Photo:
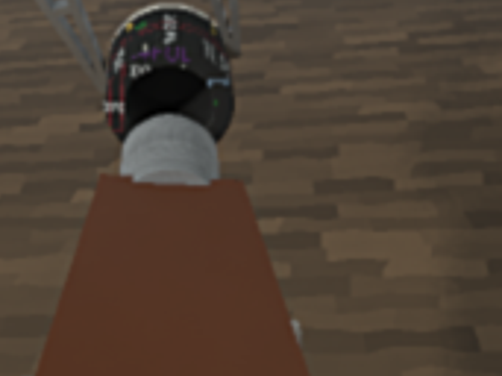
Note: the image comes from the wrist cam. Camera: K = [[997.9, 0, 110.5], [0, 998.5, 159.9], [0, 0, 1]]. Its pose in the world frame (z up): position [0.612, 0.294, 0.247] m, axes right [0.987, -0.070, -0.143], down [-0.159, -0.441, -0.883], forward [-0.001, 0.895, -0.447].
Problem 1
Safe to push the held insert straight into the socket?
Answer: Yes. It's lined up and straight, so push it straight in.

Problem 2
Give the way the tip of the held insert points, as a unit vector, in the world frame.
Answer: [0.13, 0.99, 0.08]

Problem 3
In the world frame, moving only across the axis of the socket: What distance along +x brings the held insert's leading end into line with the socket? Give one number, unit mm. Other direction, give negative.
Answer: 0.0

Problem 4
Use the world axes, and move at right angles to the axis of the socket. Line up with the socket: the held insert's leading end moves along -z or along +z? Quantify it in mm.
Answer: 0.2 mm +z
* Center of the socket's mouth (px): (169, 106)
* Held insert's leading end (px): (169, 148)
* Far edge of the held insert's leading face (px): (169, 180)
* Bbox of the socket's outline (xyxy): [124, 66, 214, 145]
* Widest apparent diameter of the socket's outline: 90 px
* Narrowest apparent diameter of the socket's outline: 78 px
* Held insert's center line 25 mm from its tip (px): (169, 204)
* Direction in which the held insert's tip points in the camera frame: [0.05, -0.53, 0.85]
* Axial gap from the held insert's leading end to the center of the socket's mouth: 21.8 mm
